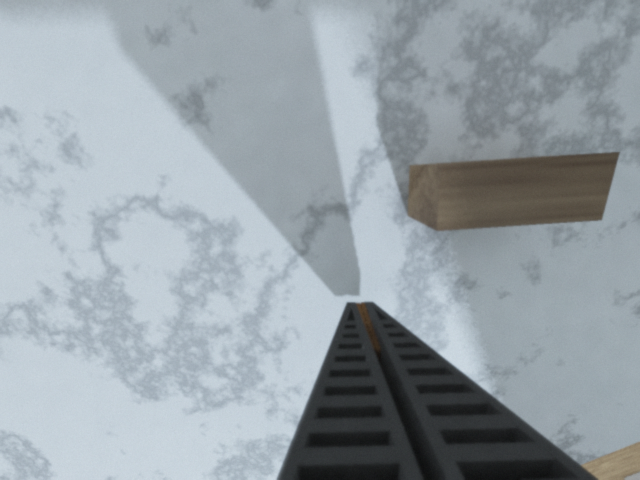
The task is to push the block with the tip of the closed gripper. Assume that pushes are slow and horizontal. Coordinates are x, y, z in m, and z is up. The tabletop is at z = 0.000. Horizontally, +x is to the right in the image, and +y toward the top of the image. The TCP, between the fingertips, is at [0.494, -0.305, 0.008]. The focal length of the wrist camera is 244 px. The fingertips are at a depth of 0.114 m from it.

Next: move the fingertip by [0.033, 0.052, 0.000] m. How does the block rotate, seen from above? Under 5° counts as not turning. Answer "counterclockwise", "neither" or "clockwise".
clockwise

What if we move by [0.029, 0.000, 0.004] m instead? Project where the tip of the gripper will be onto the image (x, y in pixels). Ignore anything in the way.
[423, 316]
